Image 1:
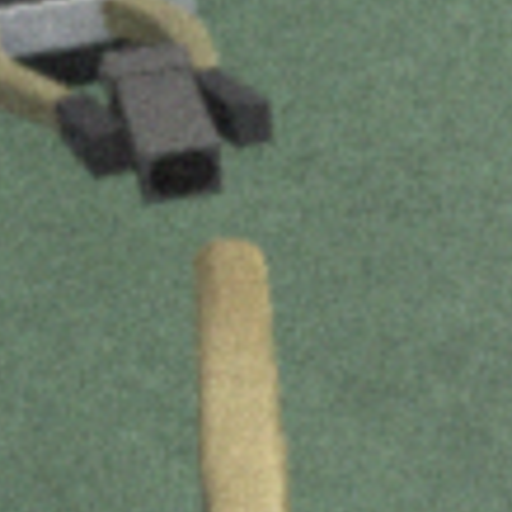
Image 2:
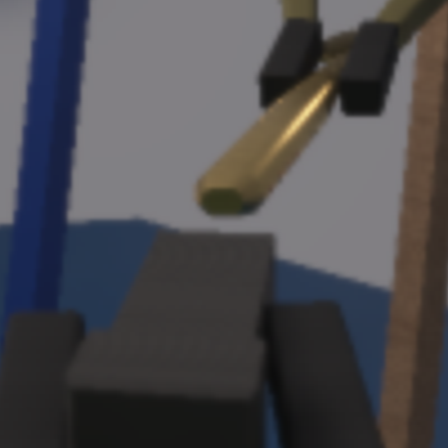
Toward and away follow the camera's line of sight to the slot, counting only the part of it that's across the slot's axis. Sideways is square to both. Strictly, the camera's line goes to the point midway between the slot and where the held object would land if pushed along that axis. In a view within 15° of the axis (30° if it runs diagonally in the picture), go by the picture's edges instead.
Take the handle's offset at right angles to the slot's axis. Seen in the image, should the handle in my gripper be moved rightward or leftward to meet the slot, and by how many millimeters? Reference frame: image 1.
Leftward, 2.7 mm
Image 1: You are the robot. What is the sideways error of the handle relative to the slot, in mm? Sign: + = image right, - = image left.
+2.7 mm
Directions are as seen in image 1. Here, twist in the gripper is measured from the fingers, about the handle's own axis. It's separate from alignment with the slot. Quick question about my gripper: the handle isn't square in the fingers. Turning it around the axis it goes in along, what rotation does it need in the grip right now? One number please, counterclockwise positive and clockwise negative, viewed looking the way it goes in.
9°
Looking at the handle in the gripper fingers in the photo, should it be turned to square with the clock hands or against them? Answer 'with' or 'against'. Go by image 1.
against
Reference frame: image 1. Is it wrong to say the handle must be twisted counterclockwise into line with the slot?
No
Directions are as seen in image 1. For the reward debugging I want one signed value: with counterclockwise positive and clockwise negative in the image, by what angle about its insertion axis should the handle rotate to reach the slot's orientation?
9°
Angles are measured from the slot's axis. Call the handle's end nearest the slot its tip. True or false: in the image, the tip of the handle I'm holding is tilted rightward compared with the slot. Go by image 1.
True
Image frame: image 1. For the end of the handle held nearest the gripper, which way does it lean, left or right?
left
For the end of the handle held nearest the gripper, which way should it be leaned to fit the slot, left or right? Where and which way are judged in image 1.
right
